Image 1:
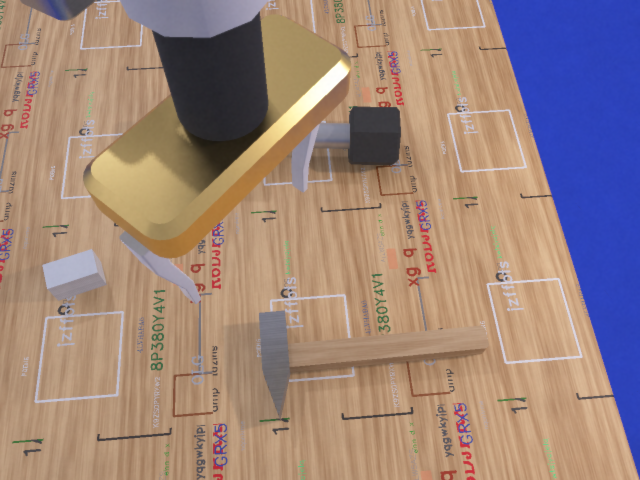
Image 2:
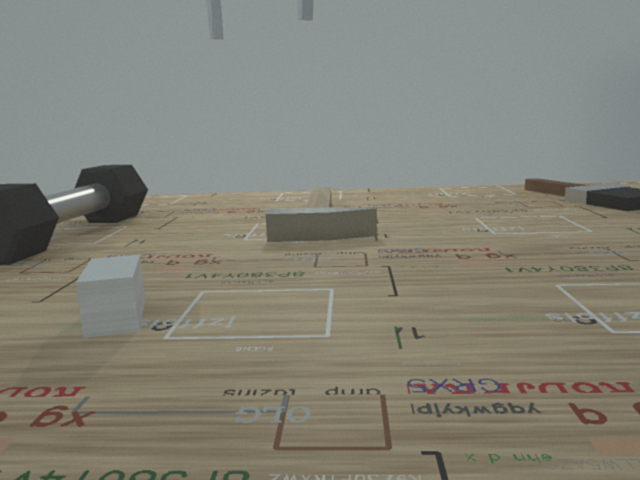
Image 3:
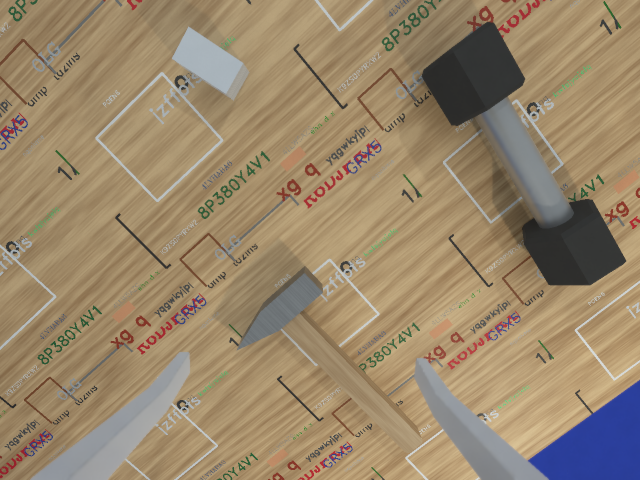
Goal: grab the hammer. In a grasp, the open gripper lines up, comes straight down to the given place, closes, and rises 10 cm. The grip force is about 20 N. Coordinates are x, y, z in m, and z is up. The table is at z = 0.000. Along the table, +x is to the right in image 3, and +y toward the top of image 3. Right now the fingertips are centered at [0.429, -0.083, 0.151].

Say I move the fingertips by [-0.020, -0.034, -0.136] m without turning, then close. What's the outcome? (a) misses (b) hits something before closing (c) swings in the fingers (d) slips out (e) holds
e

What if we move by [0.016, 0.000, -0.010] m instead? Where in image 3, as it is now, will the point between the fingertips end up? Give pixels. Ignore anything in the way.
[338, 353]

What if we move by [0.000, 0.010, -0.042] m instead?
[304, 307]
